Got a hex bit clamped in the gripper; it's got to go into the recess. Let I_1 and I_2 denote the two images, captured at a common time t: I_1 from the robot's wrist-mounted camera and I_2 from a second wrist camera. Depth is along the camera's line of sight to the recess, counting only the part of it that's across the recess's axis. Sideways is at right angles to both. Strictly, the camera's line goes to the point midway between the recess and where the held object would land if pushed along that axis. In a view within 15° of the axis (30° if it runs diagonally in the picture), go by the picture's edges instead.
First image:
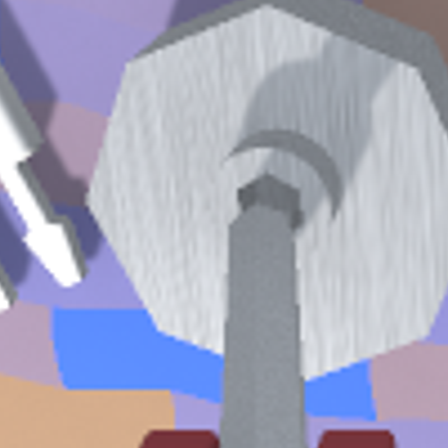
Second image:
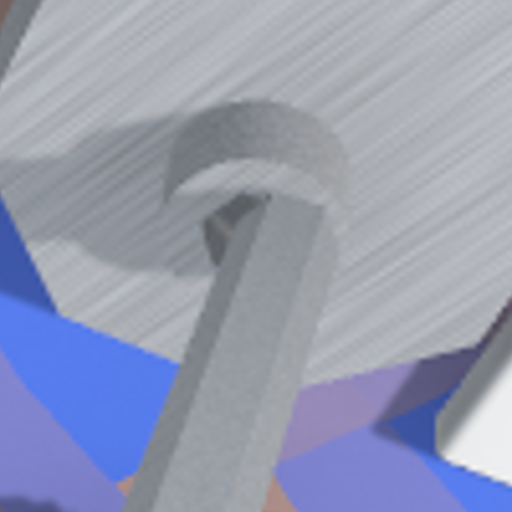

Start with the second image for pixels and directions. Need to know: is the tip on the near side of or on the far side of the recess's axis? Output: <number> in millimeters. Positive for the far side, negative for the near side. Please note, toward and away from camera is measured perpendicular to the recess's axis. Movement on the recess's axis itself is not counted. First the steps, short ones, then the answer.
The second image: tip at (289, 234), recess at (254, 237)
The first image: tip at (262, 233), recess at (269, 207)
Let g be the gap along the axis, d the offset away from the second image's camera, and s the offset to the right in the second image
s ≈ 2.9 mm
In the second image it looks -0.4 mm out along the axis: 0.6 g + 0.8 d - 0.01 s = -0.4
In the first image it looks 0.9 mm across the axis (right is positive): -0.98 d - 0.18 s = 0.9
Solving: g = 1.3 mm, d = -1.5 mm
=> -1.5

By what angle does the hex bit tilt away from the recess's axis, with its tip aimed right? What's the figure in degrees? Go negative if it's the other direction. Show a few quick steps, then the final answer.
Tip at (289, 234)
30 mm back along its center line: (221, 428)
If it were straight, that would be at (277, 480)
The difference has a component of 58.9 px left
At about 13.9 px/mm, that's 58.9 / 13.9 = 4.2 mm
Its back end leans asin(4.2 / 30) = 8° that way, so its tip points right
=> 8

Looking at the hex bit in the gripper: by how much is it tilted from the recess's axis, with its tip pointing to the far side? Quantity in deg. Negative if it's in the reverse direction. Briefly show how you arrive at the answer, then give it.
Tip at (289, 234)
30 mm back along its center line: (221, 428)
If it were straight, that would be at (277, 480)
The difference has a component of 43.3 px to the near side
At about 10.08 px/mm, that's 43.3 / 10.08 = 4.3 mm
Its back end leans asin(4.3 / 30) = 8° that way, so its tip points to the far side
=> 8

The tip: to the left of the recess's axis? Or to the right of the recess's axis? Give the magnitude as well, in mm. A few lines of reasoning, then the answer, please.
Tip at (289, 234), recess at (254, 237)
Gap along the axis ≈ 1.3 mm
Pushed straight in, it lands at (289, 225)
Its miss has a component of 34.6 px right
Scale that way ≈ 11.92 px/mm
Offset = 34.6 / 11.92 = 2.9 mm
=> right, 2.9 mm
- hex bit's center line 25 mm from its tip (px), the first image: (263, 303)
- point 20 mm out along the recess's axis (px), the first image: (237, 260)
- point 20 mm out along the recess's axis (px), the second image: (243, 392)
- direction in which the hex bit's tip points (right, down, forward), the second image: [0.15, -0.30, 0.94]
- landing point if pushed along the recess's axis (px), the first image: (264, 229)

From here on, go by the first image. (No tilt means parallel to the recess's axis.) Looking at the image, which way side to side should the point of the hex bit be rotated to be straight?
Right
